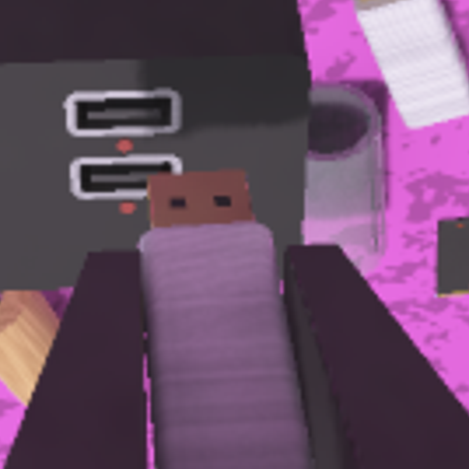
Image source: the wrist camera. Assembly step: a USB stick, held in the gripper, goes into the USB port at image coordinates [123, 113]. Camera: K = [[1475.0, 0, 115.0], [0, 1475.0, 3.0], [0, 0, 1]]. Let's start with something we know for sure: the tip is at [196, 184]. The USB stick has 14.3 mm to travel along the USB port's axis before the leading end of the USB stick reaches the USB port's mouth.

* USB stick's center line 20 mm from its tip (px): [211, 303]
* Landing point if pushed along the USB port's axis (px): [190, 108]
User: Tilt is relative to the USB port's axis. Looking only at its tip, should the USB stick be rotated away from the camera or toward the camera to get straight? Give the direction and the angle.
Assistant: Toward the camera, 2°
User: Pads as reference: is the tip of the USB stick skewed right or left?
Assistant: Left
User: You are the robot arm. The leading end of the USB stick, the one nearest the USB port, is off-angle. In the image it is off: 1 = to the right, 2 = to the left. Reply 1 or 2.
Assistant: 2
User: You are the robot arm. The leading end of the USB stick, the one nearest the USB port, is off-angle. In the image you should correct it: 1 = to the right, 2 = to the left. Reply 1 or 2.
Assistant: 1
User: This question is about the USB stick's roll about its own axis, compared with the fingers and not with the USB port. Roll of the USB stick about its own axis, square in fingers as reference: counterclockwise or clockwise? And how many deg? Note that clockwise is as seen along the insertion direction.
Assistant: 0°
